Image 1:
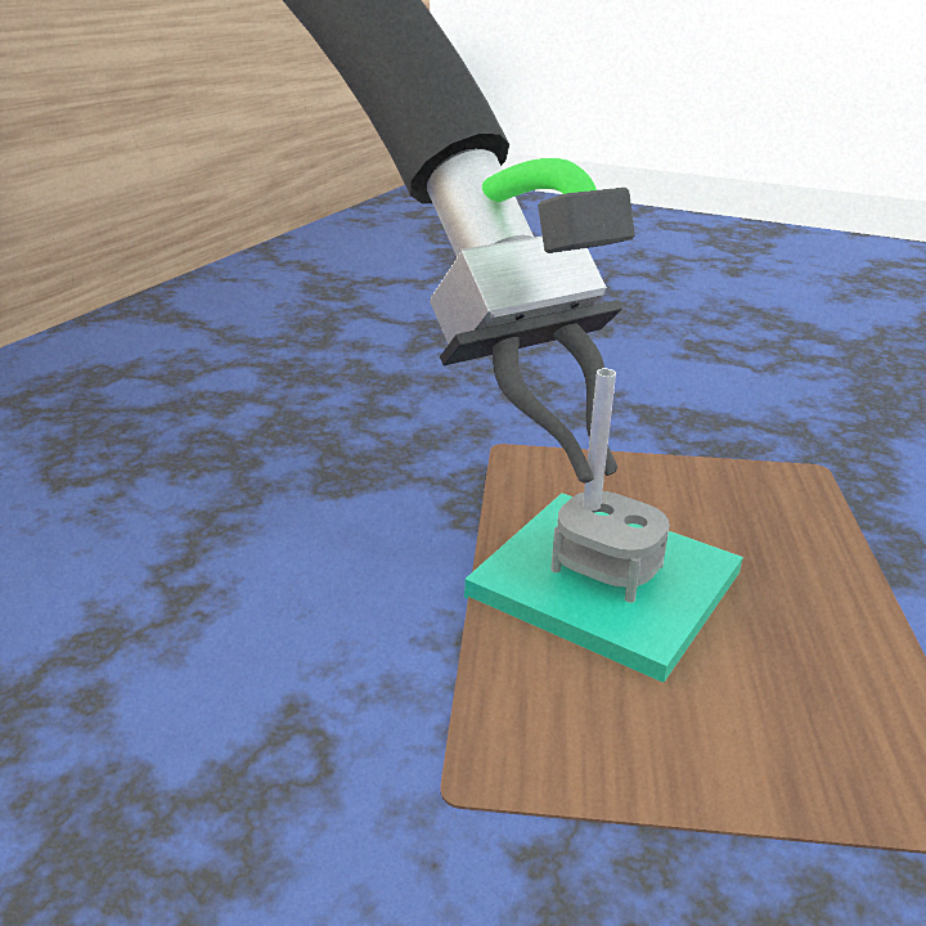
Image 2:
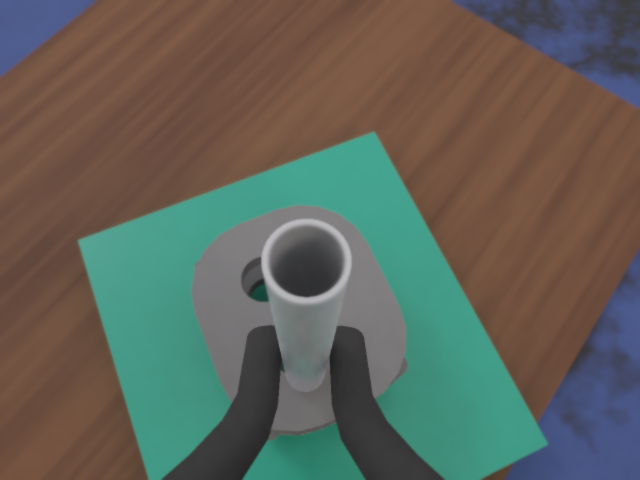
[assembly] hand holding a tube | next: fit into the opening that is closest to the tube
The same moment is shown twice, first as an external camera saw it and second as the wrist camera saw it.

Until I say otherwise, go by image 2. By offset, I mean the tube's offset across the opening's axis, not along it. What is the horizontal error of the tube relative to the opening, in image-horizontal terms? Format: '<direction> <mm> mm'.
right 2.6 mm
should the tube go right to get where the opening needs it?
no
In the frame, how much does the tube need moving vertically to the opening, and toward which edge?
5.3 mm, toward the top edge
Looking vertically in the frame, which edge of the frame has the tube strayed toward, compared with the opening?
The bottom edge
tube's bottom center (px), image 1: (591, 505)
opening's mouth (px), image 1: (602, 509)
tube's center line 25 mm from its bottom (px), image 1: (596, 462)
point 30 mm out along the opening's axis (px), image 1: (608, 457)
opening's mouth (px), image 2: (294, 348)
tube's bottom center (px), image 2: (305, 371)
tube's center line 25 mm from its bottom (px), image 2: (305, 350)
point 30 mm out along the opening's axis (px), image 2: (291, 315)
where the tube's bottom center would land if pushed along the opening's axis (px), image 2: (305, 371)
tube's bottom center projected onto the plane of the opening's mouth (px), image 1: (591, 506)
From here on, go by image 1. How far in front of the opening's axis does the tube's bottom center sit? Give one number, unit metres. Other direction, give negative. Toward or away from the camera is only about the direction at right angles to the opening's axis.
-0.0021
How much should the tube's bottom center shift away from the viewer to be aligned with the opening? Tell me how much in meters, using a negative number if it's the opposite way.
-0.0021
